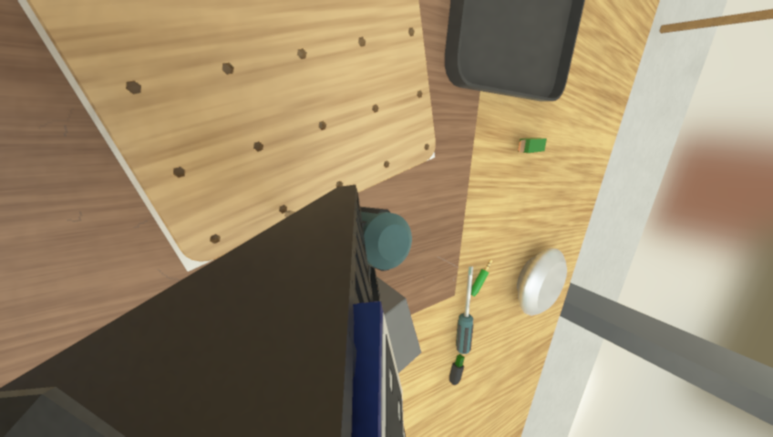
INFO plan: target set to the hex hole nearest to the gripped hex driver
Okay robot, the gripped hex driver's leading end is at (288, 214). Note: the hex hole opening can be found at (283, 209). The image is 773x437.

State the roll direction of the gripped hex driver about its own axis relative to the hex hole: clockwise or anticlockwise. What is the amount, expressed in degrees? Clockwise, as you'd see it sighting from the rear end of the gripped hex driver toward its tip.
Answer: Can't tell exactly from this view: probably between 13° clockwise and 16° anticlockwise. A closer look or another angle would help.
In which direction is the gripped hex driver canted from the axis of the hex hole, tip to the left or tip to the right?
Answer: Right
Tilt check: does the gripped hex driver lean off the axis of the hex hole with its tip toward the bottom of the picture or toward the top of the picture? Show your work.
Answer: Tip at (288, 214)
50 mm back along its center line: (316, 222)
If it were straight, that would be at (326, 243)
The difference has a component of 22.5 px toward the top of the picture
At about 2.02 px/mm, that's 22.5 / 2.02 = 11.1 mm
Its rear end leans asin(11.1 / 50) = 13° that way, so its tip points toward the bottom of the picture
Final answer: Down
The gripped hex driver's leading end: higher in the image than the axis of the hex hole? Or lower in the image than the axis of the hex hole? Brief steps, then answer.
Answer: Tip at (288, 214), hex hole at (283, 209)
Gap along the axis ≈ 6.6 mm
Pushed straight in, it lands at (284, 211)
Its miss has a component of 2.3 px toward the bottom of the picture
Scale that way ≈ 1.59 px/mm
Offset = 2.3 / 1.59 = 1.4 mm
Final answer: Lower
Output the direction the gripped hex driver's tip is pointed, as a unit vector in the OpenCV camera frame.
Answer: [-0.52, -0.08, 0.85]
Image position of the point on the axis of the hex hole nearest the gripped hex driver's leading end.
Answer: (287, 212)
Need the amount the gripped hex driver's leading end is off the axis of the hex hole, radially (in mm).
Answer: 1.5 mm
